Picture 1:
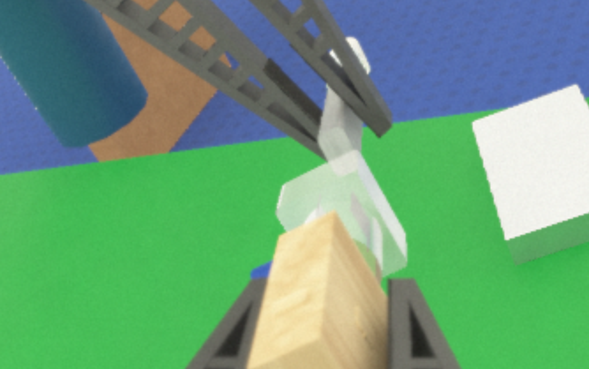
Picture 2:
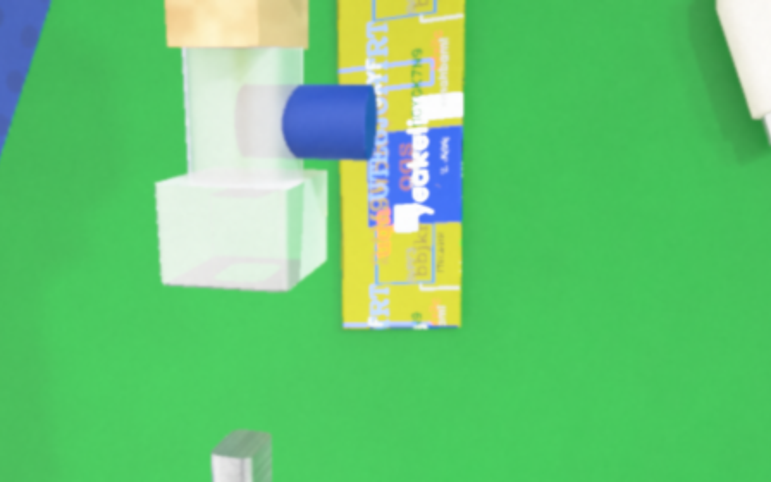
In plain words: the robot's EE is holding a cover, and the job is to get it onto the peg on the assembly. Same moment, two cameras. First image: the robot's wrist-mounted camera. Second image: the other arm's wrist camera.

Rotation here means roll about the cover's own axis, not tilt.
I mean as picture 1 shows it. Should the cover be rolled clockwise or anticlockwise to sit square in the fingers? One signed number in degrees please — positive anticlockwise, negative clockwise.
-28
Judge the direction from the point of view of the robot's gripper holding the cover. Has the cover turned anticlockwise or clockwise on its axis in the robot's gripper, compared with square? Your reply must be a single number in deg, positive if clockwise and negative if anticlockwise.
-28
